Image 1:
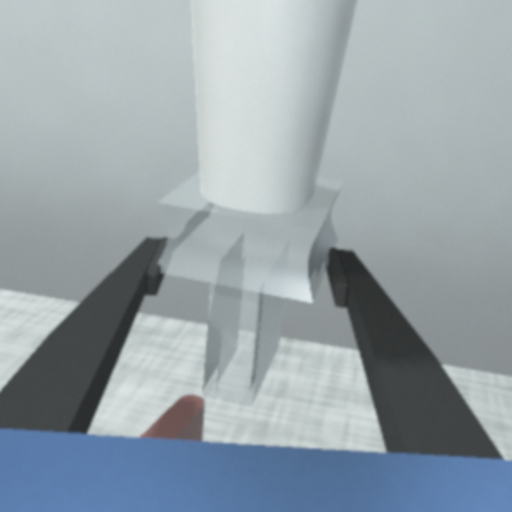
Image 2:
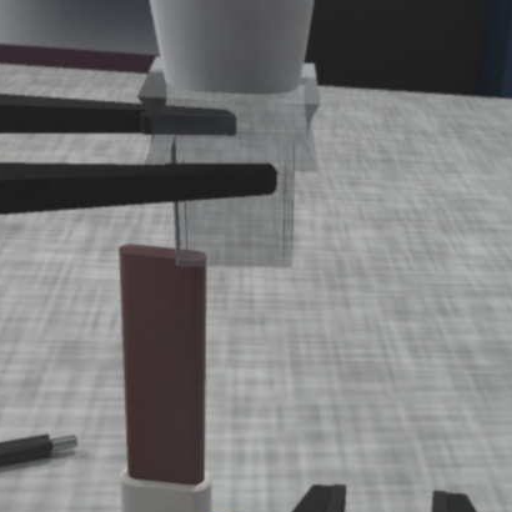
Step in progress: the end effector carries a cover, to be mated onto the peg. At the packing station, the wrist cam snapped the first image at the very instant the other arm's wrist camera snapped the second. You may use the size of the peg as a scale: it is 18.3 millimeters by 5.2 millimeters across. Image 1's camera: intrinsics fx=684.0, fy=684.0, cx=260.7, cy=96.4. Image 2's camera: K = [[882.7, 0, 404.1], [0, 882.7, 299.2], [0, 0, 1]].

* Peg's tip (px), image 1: (172,420)
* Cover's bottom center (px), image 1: (243,369)
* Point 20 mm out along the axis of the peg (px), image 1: (179,313)
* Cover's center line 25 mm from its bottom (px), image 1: (254,247)
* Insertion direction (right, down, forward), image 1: [-0.07, 0.99, 0.13]
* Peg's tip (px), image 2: (163,252)
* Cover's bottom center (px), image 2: (235,257)
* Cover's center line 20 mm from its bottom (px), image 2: (234,163)
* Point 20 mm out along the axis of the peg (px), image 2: (161,160)
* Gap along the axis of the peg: 3 mm
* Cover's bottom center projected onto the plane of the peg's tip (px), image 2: (235,272)
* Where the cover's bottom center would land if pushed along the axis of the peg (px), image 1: (242,385)
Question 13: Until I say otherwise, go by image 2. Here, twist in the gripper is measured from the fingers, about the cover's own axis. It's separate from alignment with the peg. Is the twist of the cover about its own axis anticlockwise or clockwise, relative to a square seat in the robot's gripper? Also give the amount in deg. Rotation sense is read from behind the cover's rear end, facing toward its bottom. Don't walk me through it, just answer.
14 degrees clockwise
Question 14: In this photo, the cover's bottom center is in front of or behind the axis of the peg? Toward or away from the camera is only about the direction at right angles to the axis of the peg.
In front
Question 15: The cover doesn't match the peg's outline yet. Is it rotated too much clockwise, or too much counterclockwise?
It's rotated too much counterclockwise.
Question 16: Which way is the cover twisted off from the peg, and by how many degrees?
Counterclockwise, 9°
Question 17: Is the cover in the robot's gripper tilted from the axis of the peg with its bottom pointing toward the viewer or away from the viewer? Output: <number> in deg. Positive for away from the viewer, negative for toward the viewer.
1
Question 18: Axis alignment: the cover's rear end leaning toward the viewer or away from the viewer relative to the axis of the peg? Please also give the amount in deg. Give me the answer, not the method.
1 degree toward
